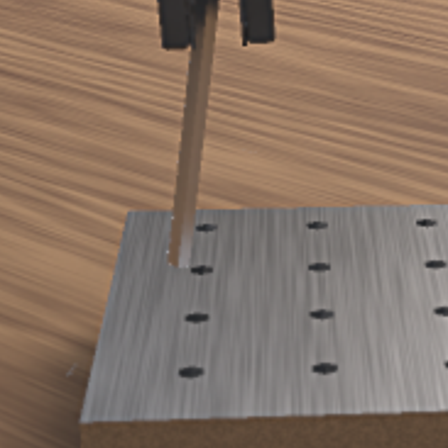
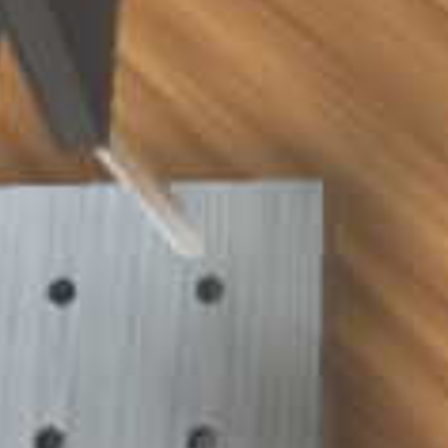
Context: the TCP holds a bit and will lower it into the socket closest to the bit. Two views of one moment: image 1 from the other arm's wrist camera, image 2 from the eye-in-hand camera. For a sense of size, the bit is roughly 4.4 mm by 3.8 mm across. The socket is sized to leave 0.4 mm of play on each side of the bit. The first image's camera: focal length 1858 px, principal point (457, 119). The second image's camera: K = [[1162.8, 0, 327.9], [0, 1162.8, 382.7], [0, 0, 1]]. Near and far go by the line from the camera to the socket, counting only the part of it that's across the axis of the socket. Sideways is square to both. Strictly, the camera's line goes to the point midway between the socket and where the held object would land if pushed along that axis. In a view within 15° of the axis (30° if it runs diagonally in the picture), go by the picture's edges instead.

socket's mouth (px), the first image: (191, 372)
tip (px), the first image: (178, 263)
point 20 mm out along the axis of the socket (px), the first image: (187, 265)
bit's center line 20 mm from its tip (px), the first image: (190, 155)
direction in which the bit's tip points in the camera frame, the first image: [-0.15, 0.93, 0.33]
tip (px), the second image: (192, 246)
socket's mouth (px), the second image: (209, 289)
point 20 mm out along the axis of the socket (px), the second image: (181, 238)
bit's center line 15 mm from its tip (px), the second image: (153, 194)
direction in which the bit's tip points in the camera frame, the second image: [0.22, 0.32, 0.92]
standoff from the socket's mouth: 20.1 mm
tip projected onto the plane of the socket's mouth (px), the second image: (219, 296)
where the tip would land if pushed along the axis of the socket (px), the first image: (182, 369)
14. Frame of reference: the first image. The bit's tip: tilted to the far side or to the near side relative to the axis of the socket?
far side
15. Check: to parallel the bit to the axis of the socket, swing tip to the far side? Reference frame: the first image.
no
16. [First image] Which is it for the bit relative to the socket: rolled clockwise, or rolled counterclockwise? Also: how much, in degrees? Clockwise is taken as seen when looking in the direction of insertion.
Unclear from this view: somewhere between 16° clockwise and 18° counterclockwise. A closer look or another angle would help.
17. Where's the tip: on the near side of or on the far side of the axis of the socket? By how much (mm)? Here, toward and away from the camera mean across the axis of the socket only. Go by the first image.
far side, 1.3 mm
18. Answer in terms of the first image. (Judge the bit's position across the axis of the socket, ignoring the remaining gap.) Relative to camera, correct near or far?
Near
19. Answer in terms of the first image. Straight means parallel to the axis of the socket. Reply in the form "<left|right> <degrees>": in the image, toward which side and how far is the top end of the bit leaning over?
right 8
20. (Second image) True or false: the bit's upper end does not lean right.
true
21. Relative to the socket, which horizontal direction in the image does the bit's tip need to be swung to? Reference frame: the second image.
Left
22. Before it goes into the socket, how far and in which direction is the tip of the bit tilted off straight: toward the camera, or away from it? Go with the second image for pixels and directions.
7° toward the camera
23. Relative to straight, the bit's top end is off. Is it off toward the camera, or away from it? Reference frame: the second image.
away
